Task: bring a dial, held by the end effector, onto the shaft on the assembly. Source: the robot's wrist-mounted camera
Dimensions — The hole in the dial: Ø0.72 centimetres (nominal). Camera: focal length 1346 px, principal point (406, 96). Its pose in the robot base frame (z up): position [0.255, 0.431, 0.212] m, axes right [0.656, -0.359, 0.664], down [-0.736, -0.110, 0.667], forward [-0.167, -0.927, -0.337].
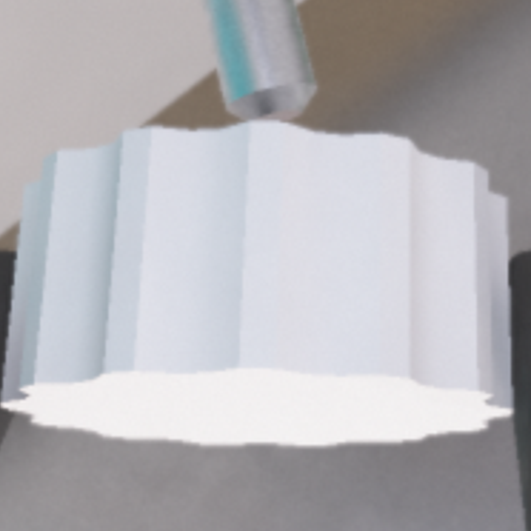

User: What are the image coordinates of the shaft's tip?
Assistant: (276, 117)

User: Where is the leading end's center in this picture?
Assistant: (269, 204)

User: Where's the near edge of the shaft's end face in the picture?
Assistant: (275, 112)

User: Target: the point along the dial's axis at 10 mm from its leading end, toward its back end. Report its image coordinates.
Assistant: (263, 342)

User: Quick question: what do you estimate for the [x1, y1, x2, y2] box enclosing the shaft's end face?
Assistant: [251, 109, 301, 126]

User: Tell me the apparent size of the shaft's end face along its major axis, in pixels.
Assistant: 52 px

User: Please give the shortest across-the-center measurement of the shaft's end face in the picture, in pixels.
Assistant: 11 px

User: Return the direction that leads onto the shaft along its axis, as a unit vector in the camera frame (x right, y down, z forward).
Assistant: [-0.25, -0.95, 0.21]

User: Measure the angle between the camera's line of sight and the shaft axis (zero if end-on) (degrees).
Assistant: 77°

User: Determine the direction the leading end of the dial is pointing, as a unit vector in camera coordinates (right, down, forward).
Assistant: [0.00, -0.93, 0.37]

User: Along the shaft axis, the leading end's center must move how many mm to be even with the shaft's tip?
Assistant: 6 mm

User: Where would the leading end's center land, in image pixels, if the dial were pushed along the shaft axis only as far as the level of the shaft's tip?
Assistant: (249, 119)

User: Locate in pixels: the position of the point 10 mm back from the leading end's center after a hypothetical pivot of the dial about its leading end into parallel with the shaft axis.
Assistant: (301, 340)

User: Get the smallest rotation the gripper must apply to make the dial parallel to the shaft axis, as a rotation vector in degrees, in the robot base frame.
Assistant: [12, 10, 7]

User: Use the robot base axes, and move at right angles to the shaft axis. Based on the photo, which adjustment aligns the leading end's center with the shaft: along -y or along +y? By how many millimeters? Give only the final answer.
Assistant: -y, 2 mm

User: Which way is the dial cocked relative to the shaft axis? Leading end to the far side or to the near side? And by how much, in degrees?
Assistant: Far side, 9°

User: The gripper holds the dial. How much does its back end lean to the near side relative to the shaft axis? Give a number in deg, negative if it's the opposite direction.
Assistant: 9

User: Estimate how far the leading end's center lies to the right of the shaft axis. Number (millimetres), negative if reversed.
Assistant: -2

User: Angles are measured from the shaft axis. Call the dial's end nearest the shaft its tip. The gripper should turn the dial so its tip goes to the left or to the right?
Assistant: So the tip goes to the left.

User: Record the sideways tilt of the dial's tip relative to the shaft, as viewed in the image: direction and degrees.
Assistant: Right, 15°

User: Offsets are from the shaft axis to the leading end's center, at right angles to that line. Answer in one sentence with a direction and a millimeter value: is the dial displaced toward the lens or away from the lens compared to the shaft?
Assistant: It is displaced 2 mm toward the lens.

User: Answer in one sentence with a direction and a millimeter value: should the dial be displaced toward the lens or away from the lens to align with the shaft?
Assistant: It should be displaced 2 mm away from the lens.

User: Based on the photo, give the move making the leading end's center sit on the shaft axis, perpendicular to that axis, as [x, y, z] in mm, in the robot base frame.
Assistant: [0.9, -2.3, 0.5]
